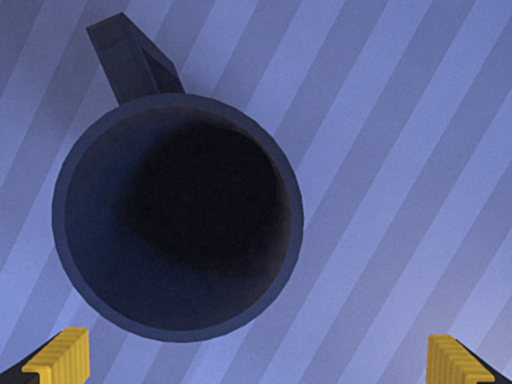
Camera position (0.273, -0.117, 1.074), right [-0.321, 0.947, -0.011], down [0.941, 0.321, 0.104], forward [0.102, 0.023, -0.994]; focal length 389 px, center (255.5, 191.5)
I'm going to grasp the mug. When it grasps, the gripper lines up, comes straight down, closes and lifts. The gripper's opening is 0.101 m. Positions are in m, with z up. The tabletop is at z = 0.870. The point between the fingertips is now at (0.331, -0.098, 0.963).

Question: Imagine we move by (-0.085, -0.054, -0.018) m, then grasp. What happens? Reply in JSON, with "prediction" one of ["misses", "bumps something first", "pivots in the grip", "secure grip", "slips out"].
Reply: {"prediction": "secure grip"}

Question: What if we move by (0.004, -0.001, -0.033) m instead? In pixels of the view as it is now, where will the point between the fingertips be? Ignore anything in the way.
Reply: (253, 318)
